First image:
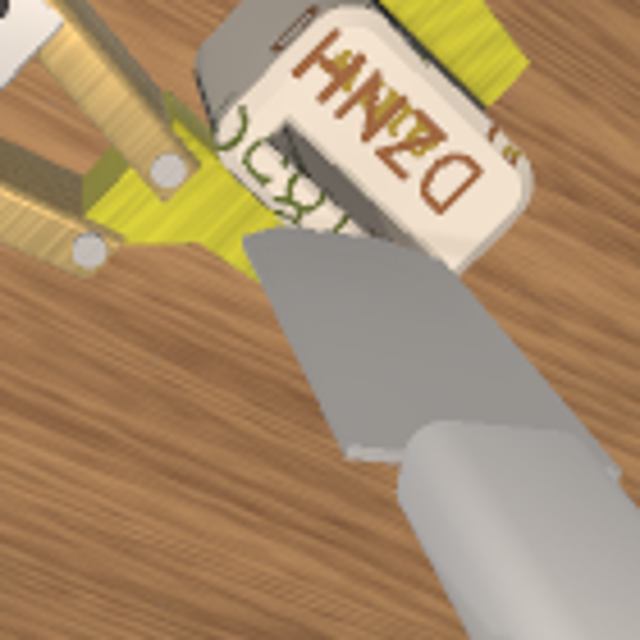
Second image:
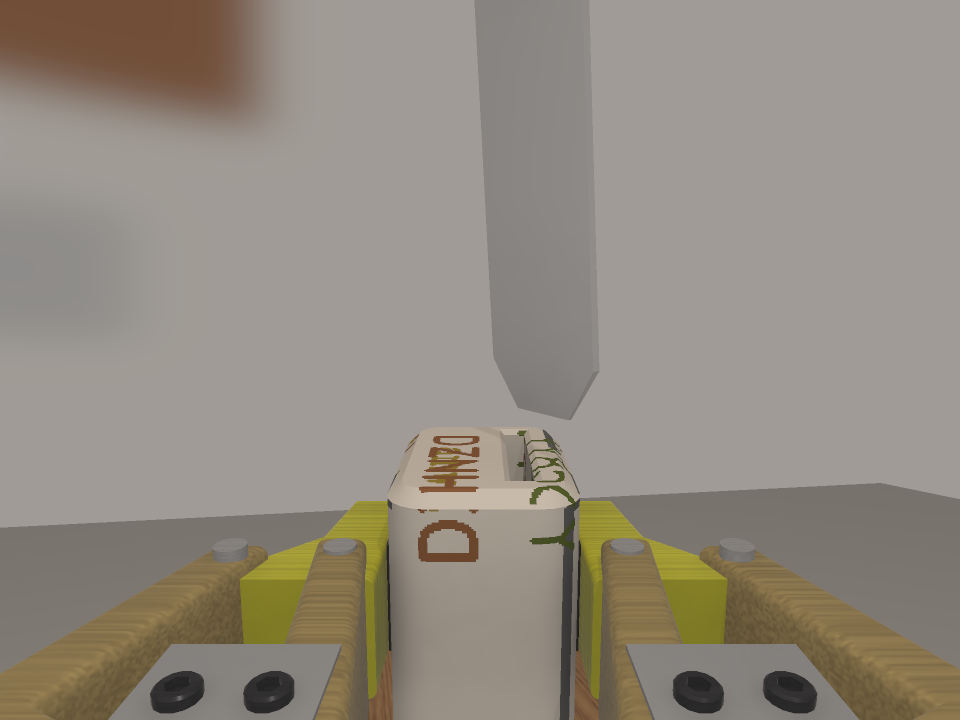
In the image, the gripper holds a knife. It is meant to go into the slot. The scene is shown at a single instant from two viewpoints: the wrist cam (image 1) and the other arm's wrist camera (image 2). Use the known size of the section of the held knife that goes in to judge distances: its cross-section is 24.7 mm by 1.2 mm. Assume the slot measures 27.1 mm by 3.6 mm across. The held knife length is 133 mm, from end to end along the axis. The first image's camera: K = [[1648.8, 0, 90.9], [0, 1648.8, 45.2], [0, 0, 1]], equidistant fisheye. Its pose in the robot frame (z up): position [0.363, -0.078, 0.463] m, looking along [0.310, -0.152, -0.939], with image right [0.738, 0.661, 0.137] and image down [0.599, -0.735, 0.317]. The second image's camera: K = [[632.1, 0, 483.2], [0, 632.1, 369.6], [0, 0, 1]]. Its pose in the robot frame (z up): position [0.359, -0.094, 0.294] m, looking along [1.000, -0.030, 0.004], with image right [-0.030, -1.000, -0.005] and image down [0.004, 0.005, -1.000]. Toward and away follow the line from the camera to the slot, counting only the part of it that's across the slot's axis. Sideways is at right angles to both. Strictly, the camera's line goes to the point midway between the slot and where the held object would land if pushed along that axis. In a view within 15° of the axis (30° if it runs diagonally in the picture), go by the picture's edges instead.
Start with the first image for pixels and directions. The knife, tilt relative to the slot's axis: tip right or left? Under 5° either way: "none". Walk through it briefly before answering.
Tip at (331, 234)
50 mm back along its center line: (435, 387)
If it were straight, that would be at (411, 405)
The difference has a component of 29.2 px right
At about 10.69 px/mm, that's 29.2 / 10.69 = 2.7 mm
Its rear end leans asin(2.7 / 50) = 3° that way, so its tip points left
Answer: none

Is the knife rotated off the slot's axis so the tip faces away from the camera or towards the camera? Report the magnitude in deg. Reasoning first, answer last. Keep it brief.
If it were straight, the knife would be seen about 21° from end-on
It's seen about 20° from end-on
Its rear end leans 21 - 20 = 1° towards the camera, so its tip points away from the camera
Answer: Away, 1°

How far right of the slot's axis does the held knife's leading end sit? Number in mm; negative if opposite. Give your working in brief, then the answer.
Tip at (331, 234), slot at (354, 204)
Gap along the axis ≈ 6.8 mm
Pushed straight in, it lands at (323, 216)
Its miss has a component of 33.4 px left
Scale that way ≈ 7.94 px/mm
Offset = 33.4 / 7.94 = 4.2 mm
Answer: -4.2

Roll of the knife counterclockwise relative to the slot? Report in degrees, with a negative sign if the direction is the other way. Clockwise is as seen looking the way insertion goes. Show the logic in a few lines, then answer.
Across its tip, its midline runs from (281, 227) to (380, 240)
Matched to the slot, that would run from (295, 201) to (366, 266)
So it's rolled about 34° counterclockwise
Answer: 34
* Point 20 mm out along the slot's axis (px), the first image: (383, 257)
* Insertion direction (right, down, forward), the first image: [-0.01, -0.21, 0.98]
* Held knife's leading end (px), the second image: (543, 413)
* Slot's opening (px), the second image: (518, 451)
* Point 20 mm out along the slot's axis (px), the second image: (519, 329)
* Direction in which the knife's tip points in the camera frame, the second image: [0.06, 0.99, 0.15]
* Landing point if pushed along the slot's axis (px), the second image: (542, 454)
